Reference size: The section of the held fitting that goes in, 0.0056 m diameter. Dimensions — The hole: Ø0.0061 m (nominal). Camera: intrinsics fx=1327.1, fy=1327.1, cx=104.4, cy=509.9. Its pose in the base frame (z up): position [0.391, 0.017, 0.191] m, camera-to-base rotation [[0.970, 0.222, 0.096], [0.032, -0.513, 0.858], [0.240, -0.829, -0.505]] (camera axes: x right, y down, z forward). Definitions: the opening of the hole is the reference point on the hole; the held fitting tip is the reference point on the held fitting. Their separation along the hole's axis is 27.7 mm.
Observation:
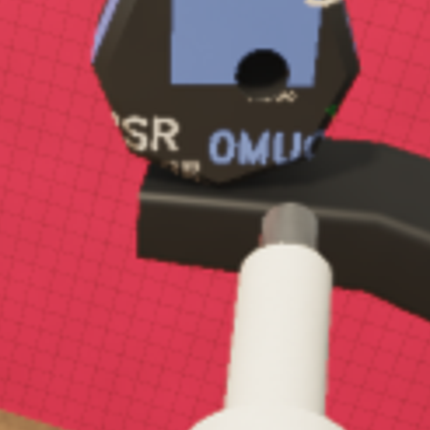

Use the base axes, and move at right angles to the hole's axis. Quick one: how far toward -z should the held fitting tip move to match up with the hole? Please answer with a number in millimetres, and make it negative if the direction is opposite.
-2.9
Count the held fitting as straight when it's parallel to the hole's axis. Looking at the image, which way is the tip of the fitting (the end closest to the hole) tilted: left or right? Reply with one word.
right
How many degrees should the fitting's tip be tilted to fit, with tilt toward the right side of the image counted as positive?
-6°
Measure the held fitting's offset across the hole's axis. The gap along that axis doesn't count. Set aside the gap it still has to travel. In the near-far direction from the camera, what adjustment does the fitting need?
Move it nearer the camera.
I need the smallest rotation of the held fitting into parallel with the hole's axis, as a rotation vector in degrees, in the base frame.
[-11, -1, 2]
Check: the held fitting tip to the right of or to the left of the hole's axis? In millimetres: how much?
right, 1.6 mm
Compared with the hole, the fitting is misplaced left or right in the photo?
Right
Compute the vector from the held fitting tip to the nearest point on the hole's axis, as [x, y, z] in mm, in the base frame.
[-3.0, -0.6, 2.9]
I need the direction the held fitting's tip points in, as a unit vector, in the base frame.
[0.02, 0.93, 0.38]
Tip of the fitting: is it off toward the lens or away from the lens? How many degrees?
Toward the lens, 9°
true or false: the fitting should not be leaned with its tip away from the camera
false
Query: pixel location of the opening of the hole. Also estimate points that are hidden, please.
[262, 75]
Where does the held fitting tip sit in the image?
[290, 223]
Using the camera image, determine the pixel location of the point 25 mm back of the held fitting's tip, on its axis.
[275, 404]
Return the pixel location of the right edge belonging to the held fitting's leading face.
[317, 222]
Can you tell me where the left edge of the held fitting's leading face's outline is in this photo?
[262, 225]
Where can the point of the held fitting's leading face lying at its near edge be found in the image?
[288, 202]
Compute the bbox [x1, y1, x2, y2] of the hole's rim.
[236, 49, 288, 99]
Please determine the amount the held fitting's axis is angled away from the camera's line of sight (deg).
40°
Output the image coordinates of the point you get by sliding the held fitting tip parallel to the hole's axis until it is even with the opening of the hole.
[278, 104]
